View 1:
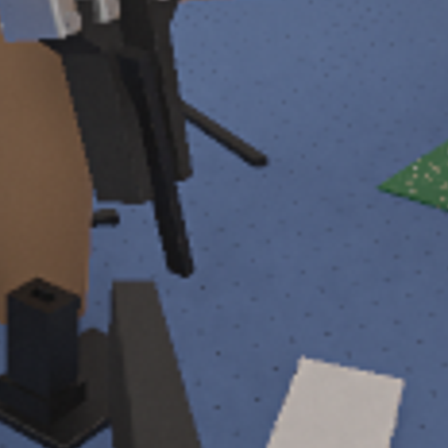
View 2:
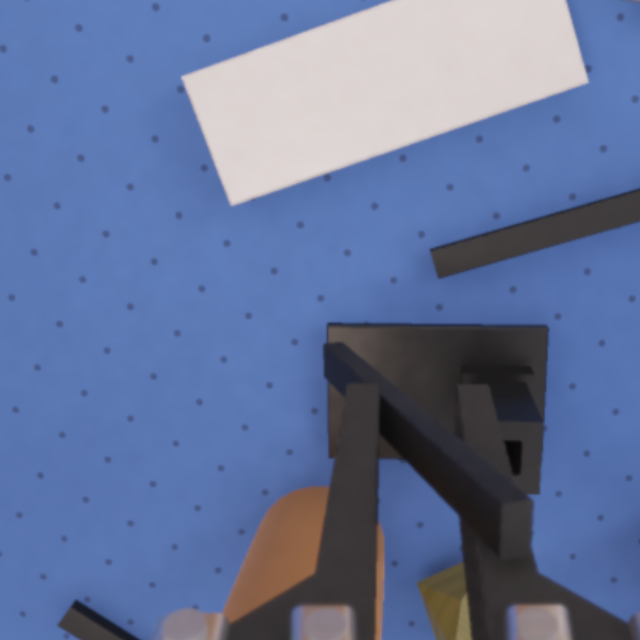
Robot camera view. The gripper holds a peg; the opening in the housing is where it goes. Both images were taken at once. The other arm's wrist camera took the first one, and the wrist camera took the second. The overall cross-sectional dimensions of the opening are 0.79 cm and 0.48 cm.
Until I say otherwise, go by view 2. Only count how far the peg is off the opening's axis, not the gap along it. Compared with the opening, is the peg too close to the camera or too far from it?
Too close
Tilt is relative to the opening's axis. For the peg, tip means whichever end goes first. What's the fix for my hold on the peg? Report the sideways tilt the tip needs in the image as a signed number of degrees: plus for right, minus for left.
21°
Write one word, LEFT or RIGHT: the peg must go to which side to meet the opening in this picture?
RIGHT
